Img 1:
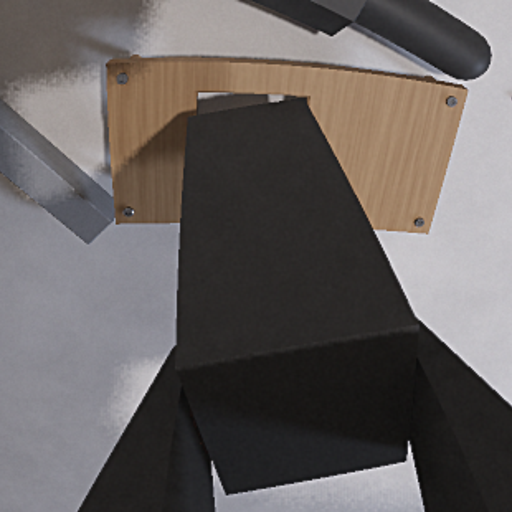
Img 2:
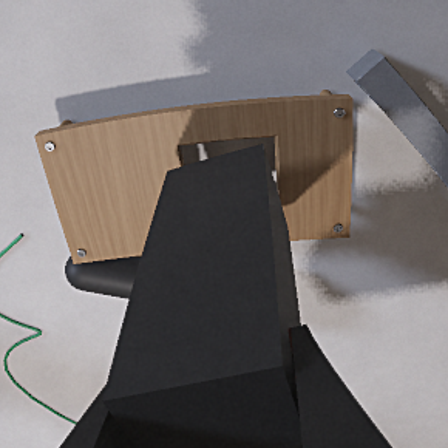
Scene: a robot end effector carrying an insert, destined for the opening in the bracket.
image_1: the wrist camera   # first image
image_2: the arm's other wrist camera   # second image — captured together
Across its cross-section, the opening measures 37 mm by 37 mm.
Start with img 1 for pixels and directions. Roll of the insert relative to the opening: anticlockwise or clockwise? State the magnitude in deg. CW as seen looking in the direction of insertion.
12 degrees anticlockwise
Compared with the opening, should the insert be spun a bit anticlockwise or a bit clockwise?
clockwise
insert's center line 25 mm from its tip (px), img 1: (260, 190)
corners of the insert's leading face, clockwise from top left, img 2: (167, 170), (263, 143), (288, 227), (199, 249)
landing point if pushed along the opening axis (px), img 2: (228, 184)
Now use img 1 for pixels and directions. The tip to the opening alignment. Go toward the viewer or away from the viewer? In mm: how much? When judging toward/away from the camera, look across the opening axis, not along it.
0.1 mm away
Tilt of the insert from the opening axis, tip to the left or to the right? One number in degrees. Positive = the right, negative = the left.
-3
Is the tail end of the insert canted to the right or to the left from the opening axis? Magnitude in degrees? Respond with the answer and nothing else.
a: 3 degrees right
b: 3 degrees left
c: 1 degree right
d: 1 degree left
a
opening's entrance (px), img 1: (248, 143)
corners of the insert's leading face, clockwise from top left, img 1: (187, 116), (304, 97), (313, 196), (208, 214)
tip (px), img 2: (229, 199)
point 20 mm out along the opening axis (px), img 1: (250, 166)
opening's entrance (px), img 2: (232, 183)
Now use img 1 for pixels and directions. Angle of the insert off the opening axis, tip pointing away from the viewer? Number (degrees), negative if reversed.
0
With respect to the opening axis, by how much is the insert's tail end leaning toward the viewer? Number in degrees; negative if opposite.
0
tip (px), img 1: (253, 157)
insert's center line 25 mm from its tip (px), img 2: (227, 231)
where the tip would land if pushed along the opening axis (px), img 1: (252, 143)
